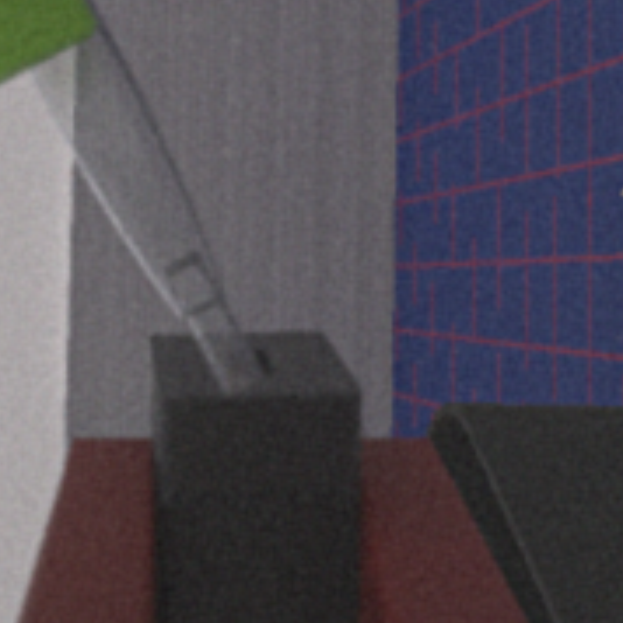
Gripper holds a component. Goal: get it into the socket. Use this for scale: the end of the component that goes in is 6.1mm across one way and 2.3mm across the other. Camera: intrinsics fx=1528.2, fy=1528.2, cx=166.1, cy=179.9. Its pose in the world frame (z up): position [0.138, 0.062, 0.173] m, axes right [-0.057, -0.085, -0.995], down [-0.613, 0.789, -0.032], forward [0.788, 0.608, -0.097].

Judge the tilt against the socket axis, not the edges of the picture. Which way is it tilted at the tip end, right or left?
right
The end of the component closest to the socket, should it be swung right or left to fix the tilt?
It should be swung left.
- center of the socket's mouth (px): [248, 361]
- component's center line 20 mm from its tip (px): [96, 105]
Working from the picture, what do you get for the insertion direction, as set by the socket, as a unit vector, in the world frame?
[-0.50, 0.87, -0.06]
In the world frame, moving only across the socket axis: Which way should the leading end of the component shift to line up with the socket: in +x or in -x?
+x
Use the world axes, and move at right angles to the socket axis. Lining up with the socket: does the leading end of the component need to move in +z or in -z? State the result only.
-z
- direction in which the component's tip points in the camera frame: [0.46, 0.87, -0.18]
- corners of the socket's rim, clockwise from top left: [222, 350], [263, 349], [276, 374], [232, 375]
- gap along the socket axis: 2 mm
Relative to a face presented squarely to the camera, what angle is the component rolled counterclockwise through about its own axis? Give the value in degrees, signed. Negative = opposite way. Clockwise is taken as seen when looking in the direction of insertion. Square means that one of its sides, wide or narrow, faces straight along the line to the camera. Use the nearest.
2.7
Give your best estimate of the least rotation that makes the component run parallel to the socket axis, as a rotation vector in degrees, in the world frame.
[23, 12, -20]
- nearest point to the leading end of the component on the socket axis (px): [248, 333]
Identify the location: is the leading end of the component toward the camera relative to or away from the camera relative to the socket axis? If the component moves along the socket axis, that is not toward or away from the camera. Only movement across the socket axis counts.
toward
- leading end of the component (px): [245, 385]
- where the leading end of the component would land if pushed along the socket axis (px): [245, 418]
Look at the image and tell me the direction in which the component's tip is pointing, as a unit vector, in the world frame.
[-0.70, 0.54, -0.47]
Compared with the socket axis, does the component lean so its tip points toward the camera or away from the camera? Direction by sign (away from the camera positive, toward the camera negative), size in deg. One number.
-18.1
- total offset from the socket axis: 13 mm
